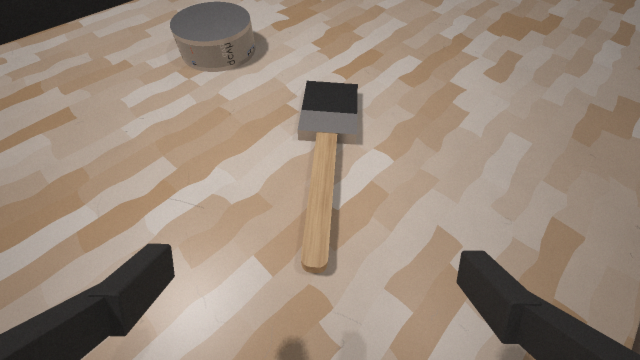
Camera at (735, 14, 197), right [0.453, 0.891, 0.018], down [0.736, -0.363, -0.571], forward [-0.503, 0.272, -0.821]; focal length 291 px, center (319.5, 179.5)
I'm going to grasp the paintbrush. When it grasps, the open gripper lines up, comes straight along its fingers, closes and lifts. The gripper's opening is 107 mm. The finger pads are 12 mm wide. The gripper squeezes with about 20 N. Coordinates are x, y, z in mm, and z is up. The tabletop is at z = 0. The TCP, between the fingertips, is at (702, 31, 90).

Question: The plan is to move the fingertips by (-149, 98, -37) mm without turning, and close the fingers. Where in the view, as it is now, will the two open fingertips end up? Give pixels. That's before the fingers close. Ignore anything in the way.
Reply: (276, 67) and (405, 70)

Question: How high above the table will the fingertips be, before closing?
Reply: 52 mm

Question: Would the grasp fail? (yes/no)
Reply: yes
